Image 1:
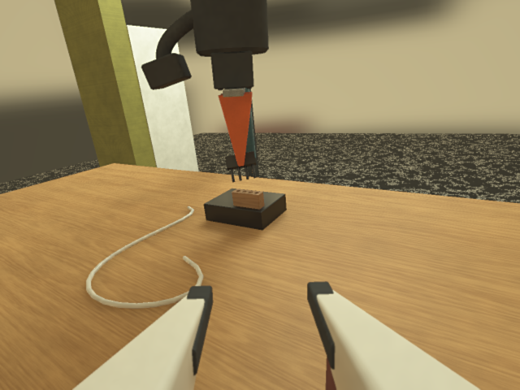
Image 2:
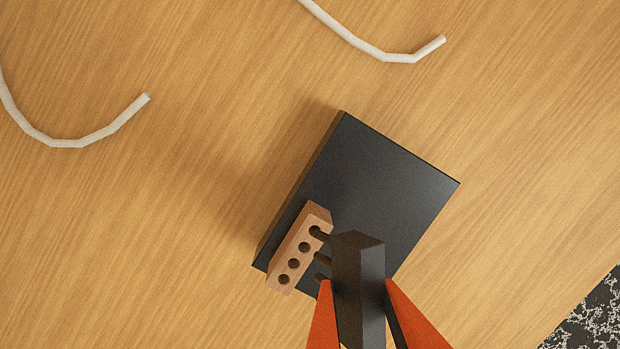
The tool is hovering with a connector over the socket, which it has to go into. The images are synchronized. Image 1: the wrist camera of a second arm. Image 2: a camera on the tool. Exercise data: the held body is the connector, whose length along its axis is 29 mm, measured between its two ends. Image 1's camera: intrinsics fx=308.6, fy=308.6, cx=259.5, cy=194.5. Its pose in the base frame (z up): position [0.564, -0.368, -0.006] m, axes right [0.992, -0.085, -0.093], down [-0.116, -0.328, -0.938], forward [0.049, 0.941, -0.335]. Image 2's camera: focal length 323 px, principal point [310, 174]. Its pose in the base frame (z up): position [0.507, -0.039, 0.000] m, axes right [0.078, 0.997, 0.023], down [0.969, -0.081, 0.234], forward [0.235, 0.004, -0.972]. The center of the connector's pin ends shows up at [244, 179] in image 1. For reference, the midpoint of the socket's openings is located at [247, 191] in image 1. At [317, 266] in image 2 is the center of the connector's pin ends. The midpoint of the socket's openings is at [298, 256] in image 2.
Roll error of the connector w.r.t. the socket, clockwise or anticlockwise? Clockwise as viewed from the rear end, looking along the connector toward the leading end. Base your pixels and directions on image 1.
Anticlockwise
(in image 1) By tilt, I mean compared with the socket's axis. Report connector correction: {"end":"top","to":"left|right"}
{"end":"top","to":"right"}
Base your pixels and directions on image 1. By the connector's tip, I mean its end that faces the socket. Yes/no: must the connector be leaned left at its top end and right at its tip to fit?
no
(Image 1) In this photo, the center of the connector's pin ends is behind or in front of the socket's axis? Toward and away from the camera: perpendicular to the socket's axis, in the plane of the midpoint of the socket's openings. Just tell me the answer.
Behind
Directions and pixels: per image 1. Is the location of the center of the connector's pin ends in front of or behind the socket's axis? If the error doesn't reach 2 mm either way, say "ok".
Behind
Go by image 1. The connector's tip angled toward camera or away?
toward
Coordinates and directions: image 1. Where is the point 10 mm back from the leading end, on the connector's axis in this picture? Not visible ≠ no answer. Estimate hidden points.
[242, 171]
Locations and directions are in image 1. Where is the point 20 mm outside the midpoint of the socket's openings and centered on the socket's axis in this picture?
[245, 174]
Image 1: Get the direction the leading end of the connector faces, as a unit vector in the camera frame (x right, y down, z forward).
[0.18, 0.97, -0.17]
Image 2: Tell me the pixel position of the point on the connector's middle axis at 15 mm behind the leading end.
[342, 282]
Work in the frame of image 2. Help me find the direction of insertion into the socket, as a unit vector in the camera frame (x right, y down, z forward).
[-0.02, -0.23, 0.97]
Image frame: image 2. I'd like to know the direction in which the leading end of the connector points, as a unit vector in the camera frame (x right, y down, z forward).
[-0.51, -0.10, 0.85]
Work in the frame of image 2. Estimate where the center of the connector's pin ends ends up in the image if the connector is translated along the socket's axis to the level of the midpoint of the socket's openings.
[316, 250]
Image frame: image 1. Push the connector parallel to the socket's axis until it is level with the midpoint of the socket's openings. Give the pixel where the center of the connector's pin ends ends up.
[245, 190]
